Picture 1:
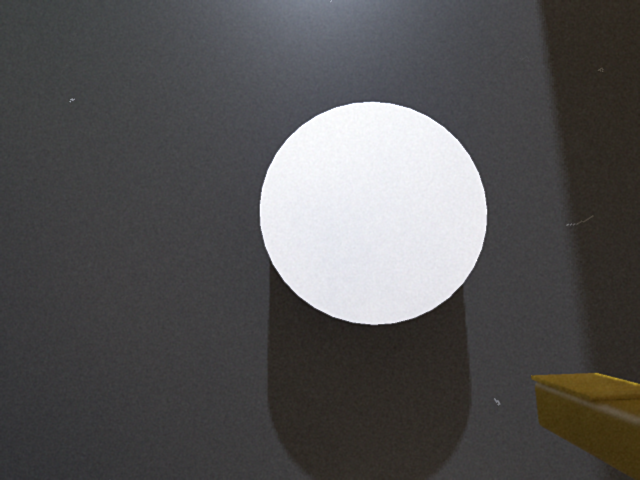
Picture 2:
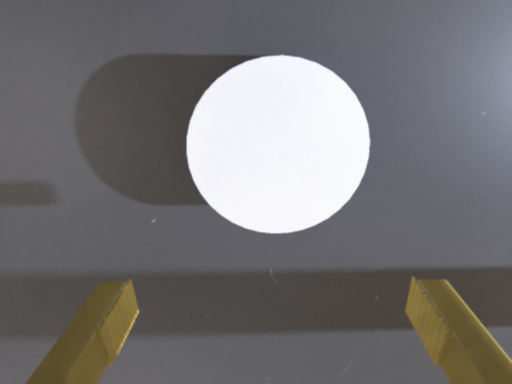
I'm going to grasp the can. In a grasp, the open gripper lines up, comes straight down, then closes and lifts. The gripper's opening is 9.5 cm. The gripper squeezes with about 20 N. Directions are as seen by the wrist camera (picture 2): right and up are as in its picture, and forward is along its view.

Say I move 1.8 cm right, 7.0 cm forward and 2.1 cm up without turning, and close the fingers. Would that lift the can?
No.
